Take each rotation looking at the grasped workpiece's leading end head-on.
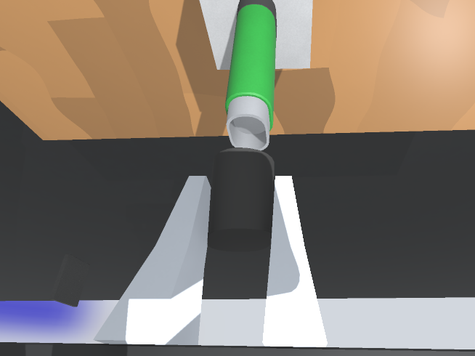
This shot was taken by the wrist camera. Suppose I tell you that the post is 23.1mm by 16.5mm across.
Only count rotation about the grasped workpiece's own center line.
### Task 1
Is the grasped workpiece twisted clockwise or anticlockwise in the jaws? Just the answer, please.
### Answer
Anticlockwise
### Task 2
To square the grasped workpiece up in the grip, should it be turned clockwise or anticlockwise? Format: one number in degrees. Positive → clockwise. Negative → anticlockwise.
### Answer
17
